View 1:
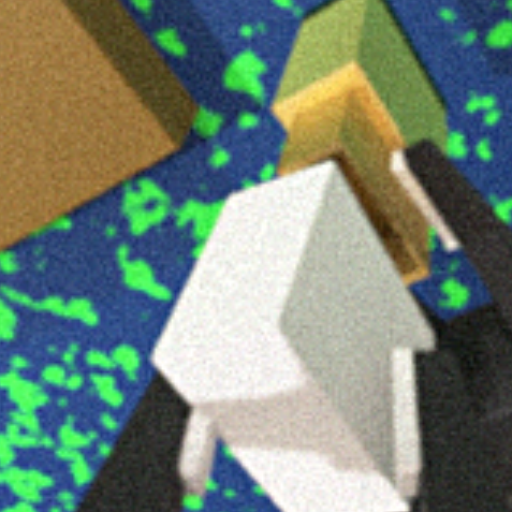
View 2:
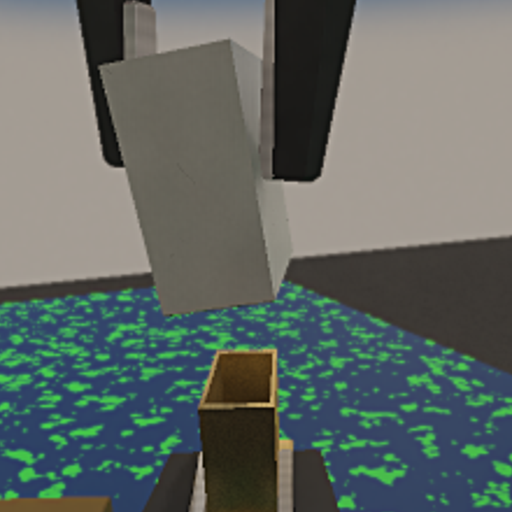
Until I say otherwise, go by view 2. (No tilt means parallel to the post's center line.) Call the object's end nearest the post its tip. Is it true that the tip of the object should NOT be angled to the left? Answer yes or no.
no

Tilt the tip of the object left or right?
Left

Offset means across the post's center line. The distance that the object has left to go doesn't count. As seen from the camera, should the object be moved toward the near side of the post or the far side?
near

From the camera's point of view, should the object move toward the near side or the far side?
Toward the near side.

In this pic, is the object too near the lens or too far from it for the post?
Too far
